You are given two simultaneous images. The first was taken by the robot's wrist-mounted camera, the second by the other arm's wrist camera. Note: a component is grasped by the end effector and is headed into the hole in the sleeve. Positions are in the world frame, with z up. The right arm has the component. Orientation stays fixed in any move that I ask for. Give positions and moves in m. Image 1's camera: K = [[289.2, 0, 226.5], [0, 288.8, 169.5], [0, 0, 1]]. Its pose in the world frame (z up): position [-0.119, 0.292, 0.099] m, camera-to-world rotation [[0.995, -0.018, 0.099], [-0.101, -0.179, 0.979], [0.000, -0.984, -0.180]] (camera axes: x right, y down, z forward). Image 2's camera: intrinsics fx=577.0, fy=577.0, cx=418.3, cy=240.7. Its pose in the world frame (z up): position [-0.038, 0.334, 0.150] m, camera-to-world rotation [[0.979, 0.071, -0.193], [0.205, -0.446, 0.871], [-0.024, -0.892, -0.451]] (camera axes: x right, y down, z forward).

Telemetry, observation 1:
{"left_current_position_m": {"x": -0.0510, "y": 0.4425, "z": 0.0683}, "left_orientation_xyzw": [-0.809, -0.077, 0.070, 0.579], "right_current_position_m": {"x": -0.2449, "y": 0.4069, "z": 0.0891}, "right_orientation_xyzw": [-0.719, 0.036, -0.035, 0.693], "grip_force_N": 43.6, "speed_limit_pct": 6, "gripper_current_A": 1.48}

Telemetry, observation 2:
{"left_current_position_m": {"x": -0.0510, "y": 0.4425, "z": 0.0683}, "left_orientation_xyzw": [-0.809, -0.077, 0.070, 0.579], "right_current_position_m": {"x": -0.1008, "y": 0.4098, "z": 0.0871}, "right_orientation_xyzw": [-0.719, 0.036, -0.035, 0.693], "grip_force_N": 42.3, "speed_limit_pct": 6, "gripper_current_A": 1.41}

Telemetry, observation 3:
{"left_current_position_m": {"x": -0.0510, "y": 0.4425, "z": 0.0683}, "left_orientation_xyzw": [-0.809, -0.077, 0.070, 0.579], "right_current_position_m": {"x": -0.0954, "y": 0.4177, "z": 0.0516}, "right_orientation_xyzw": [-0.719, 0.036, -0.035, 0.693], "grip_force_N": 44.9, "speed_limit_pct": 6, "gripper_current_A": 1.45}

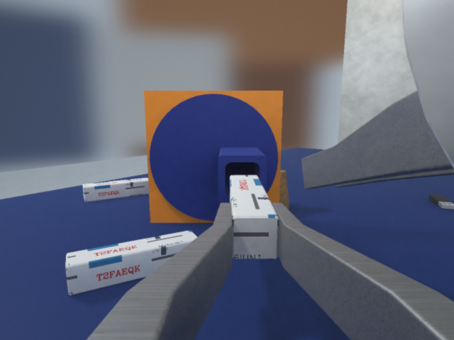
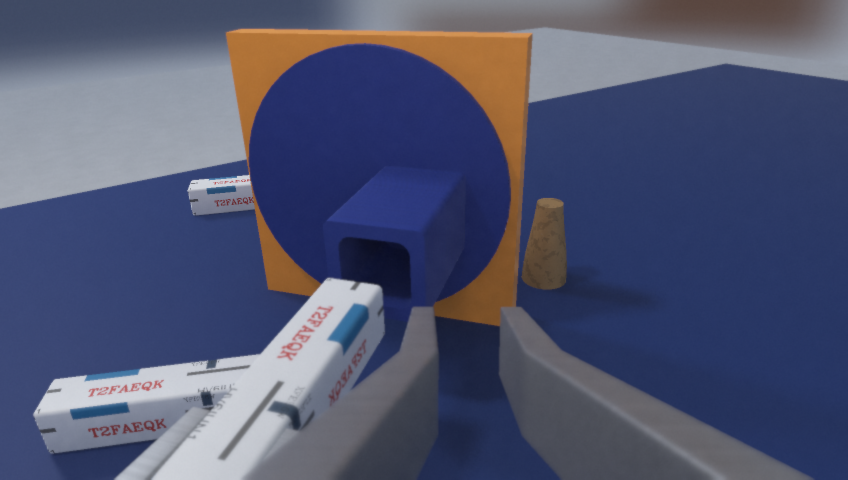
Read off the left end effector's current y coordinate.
0.4425
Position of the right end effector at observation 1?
{"x": -0.2449, "y": 0.4069, "z": 0.0891}
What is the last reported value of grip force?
44.9 N
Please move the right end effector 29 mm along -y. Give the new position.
{"x": -0.0954, "y": 0.3887, "z": 0.0516}
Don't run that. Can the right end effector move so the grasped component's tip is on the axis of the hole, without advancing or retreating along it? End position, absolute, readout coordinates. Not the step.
{"x": -0.0954, "y": 0.4177, "z": 0.0542}
